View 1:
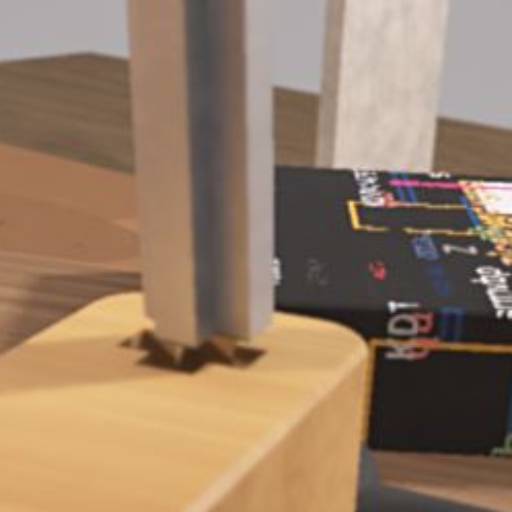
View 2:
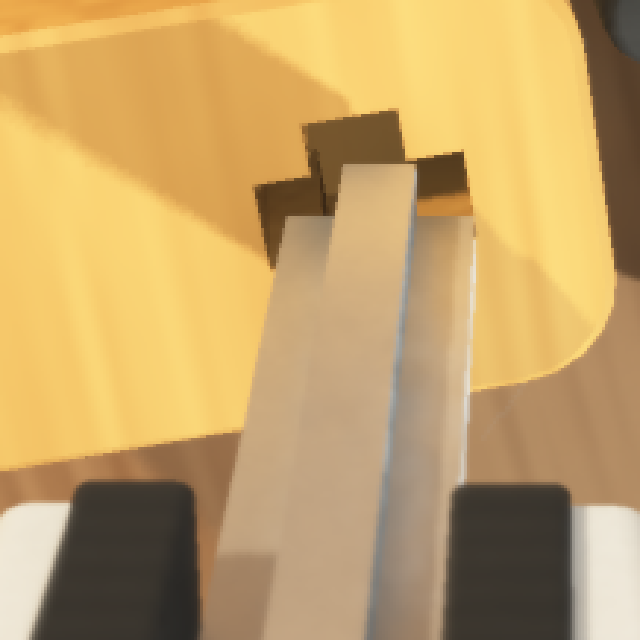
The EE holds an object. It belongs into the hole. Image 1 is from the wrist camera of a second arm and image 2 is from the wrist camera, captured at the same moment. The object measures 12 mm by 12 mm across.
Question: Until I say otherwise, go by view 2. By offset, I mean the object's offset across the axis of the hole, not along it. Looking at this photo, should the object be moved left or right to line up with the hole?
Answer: It should be moved left.
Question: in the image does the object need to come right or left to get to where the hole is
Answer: left
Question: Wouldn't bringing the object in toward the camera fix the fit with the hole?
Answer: Yes
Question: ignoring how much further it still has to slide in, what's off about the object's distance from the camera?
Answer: it's too far
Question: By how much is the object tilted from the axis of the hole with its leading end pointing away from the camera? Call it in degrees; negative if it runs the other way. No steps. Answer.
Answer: 1
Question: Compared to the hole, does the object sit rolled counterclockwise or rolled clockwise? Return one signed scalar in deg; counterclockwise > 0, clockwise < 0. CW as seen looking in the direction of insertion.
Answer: -8
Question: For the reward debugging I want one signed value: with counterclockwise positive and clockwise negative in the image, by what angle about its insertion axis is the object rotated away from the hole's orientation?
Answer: -8°
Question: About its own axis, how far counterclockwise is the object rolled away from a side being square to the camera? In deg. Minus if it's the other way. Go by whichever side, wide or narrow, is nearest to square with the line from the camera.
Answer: 8
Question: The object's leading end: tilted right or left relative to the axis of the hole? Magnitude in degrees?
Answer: Right, 6°
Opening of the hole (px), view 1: (192, 348)
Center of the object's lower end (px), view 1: (208, 324)
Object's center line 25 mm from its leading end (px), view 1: (200, 64)
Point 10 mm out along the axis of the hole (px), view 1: (195, 249)
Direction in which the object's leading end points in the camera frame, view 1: [0.01, 0.86, 0.52]
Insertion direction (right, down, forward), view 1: [-0.05, 0.90, 0.43]
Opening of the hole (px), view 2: (366, 210)
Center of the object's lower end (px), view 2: (381, 244)
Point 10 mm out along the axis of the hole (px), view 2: (374, 282)
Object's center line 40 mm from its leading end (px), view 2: (336, 601)
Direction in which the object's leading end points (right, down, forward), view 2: [0.01, -0.38, 0.92]
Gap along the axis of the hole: 2.5 mm
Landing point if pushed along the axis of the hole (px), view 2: (379, 227)
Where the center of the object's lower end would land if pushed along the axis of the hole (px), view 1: (207, 348)
